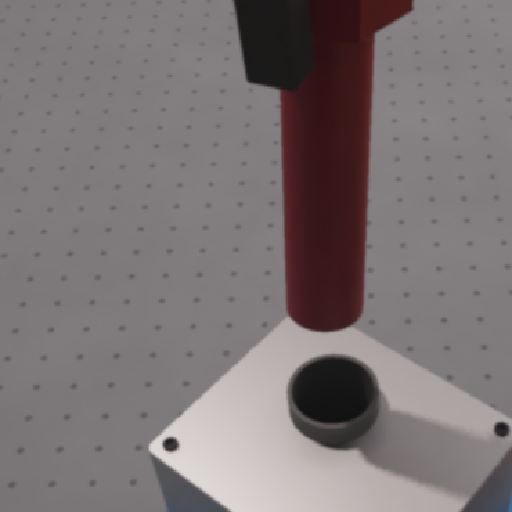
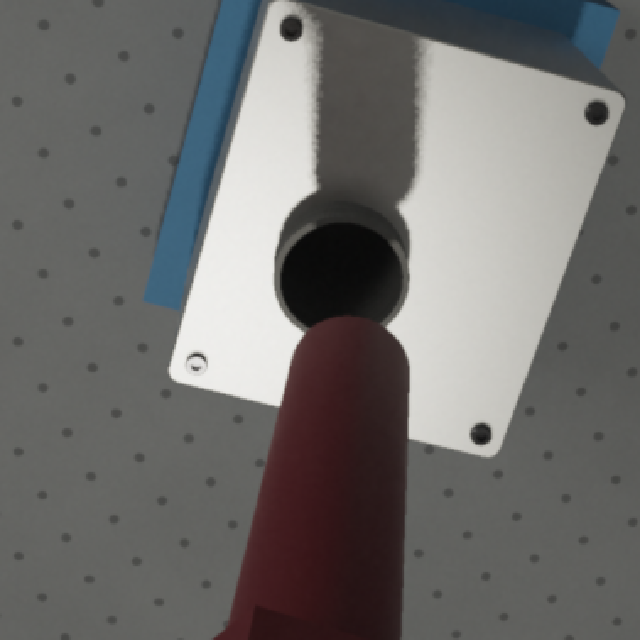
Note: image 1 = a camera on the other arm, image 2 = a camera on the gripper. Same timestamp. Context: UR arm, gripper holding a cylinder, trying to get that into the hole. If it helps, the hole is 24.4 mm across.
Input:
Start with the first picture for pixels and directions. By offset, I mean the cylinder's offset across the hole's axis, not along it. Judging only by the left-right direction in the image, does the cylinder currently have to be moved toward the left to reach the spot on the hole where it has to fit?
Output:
No

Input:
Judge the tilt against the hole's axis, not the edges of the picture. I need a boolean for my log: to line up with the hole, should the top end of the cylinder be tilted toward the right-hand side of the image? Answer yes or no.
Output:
no

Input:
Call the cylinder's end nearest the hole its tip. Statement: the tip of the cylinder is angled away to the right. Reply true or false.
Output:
false

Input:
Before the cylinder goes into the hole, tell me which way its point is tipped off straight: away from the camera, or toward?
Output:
Toward

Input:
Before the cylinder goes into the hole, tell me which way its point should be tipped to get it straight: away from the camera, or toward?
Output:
Away
